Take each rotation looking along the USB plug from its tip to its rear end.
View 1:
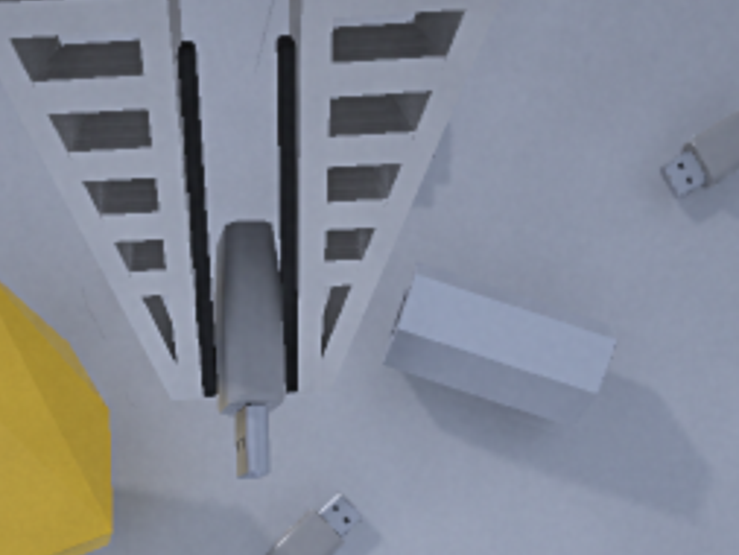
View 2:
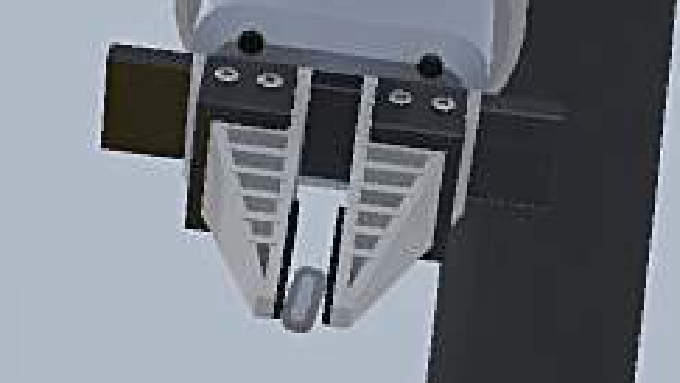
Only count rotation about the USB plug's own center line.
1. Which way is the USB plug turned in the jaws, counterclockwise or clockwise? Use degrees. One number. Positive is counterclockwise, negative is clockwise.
-10
